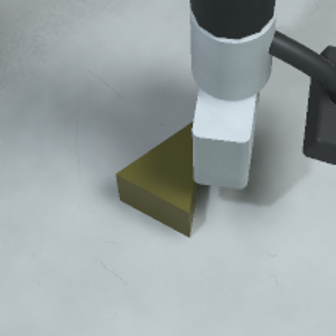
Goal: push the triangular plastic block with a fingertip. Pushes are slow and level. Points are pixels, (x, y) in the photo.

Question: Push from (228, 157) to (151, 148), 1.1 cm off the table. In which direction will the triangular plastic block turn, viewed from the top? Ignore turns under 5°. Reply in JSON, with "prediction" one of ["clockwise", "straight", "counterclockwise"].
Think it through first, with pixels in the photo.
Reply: In the photo, it goes mostly left.
The center of mass is at (171, 179). Projected to the push's height, it's at (171, 185).
The push's line passes above the center of mass.
Pushing left, above the center of mass, turns it counterclockwise.
Answer: {"prediction": "counterclockwise"}
